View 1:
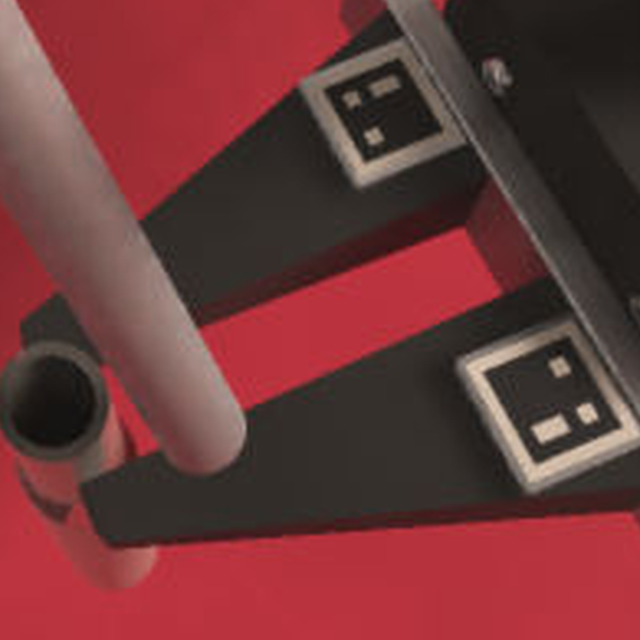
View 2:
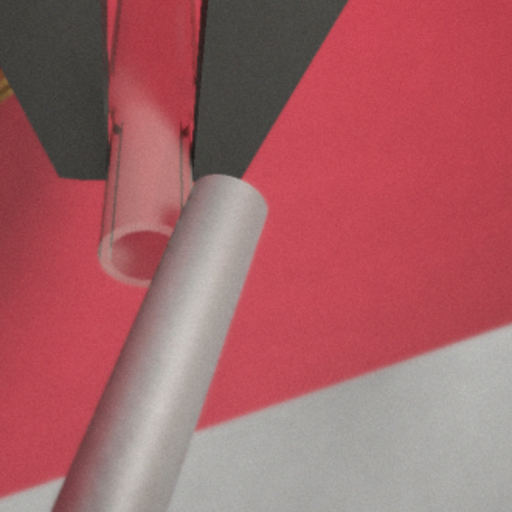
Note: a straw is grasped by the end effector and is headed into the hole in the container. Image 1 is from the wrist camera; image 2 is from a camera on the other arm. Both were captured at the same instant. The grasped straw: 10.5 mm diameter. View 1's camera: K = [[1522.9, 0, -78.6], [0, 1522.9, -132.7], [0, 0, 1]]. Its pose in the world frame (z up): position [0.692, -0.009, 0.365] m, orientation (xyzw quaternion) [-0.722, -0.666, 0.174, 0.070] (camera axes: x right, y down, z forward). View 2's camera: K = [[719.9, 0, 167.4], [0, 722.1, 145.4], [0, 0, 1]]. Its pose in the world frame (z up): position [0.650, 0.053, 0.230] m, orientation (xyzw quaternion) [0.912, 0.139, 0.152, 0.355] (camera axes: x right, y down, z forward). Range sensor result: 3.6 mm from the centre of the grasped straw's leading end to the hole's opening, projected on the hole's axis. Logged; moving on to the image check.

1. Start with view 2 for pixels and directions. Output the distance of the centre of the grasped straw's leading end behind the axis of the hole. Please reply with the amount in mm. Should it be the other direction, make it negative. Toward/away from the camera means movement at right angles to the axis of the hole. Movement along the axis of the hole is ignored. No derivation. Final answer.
-14.6
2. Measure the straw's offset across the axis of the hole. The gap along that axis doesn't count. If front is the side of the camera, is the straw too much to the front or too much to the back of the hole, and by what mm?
Too much to the front, 14.6 mm.
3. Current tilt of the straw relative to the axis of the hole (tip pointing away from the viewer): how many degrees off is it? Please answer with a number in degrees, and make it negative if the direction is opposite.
-7
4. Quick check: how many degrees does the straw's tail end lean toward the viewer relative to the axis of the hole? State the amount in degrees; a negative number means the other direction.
-7
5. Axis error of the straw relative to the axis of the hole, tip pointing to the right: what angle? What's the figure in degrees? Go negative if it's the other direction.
+20
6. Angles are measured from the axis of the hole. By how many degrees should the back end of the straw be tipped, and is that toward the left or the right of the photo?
20°, toward the right.
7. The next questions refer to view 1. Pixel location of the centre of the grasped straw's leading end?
(202,430)
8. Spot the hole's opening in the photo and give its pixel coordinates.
(51,400)
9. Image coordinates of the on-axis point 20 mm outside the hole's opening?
(34,362)
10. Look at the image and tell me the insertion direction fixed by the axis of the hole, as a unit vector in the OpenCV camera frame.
[0.17, 0.51, 0.84]
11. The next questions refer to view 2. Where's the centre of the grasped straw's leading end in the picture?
(228,202)
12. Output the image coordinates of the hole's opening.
(146,256)
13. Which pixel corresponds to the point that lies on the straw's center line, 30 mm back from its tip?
(146,414)
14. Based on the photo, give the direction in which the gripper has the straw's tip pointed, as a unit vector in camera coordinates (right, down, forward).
[0.34, -0.69, 0.64]
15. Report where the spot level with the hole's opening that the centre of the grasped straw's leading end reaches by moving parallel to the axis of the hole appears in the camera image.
(227,183)
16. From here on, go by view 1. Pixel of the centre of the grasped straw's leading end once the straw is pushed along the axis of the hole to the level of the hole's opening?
(202,436)
